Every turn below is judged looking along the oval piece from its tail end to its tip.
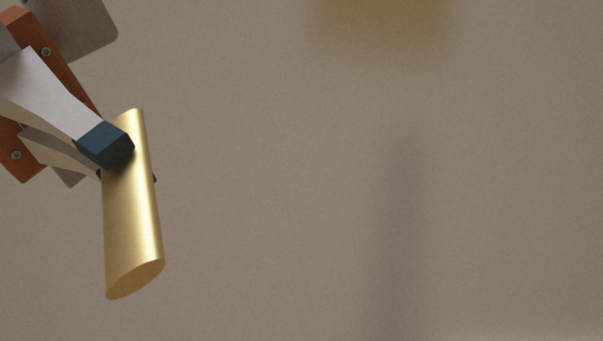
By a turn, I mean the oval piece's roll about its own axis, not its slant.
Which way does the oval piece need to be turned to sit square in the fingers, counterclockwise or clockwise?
counterclockwise
